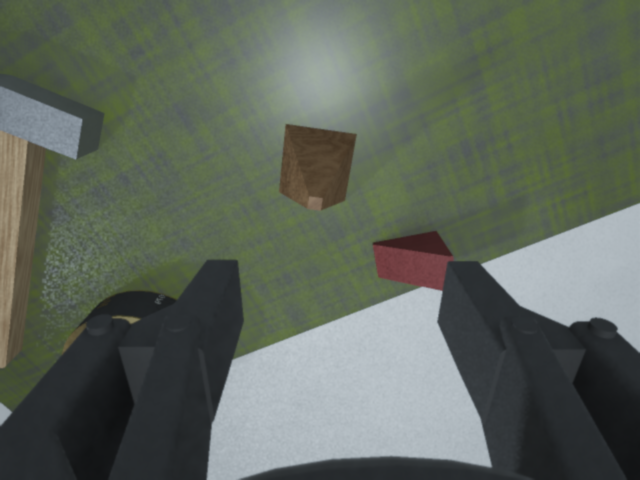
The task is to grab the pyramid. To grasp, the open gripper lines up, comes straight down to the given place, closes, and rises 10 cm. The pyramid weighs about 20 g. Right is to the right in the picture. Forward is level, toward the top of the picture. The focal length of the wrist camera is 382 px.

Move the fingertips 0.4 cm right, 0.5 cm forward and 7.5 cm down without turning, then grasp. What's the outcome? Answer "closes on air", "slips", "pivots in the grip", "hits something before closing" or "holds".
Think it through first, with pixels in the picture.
Open fingertips: [279, 188] and [403, 189]
Their height above the table: 4.1 cm
Way in: clear.
The fingers overlap it by 2.0 cm from their tips.
Width at the pads: 1.5 cm
Once gripped, the pads press on it about 15° from head-on.
Weight: about 20 g
Center of mass: [316, 173], 0.0 cm horizontally from the middle of where it's gripped
The pads can hold that.
Answer: holds

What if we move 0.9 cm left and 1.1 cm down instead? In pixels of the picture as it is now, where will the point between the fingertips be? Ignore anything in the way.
[310, 272]

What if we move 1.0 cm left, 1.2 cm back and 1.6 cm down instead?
[308, 294]

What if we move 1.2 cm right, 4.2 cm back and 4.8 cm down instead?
[362, 310]

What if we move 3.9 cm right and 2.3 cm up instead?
[521, 350]

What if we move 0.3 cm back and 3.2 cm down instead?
[336, 248]

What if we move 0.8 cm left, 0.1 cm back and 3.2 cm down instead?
[314, 244]

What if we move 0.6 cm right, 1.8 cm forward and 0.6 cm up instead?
[368, 244]

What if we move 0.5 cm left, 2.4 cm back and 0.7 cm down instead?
[324, 343]
